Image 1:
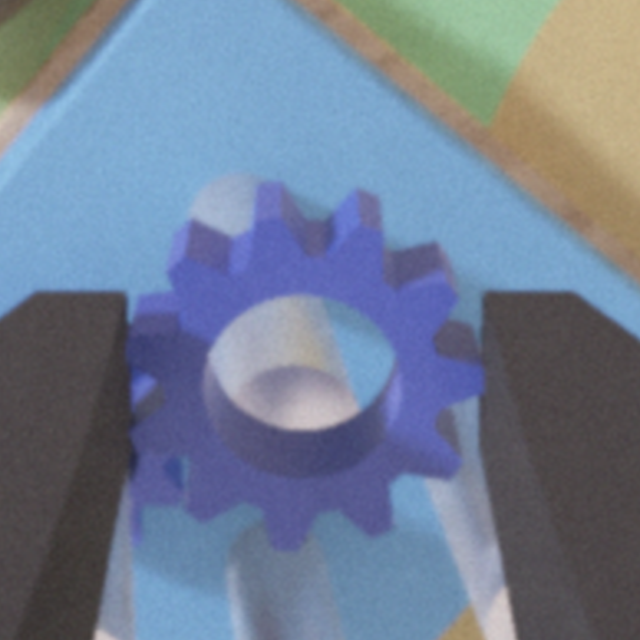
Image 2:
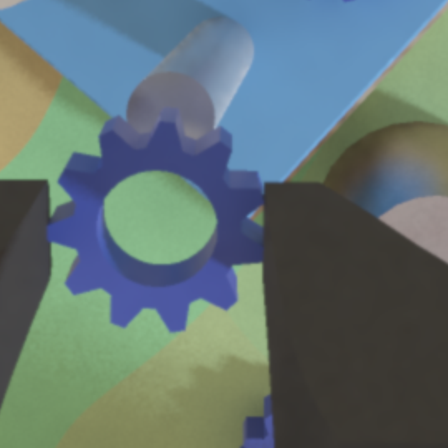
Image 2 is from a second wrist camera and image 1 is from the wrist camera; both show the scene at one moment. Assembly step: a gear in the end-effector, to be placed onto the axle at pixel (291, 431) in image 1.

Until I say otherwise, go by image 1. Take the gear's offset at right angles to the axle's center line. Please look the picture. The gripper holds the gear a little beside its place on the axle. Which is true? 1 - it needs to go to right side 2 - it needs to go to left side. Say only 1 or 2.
2
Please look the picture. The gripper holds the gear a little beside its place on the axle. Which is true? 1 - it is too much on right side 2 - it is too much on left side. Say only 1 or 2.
1
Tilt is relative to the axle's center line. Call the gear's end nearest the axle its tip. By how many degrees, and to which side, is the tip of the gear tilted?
5.8° to the right
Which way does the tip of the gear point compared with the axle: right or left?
Right
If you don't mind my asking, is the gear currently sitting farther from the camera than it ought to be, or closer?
closer
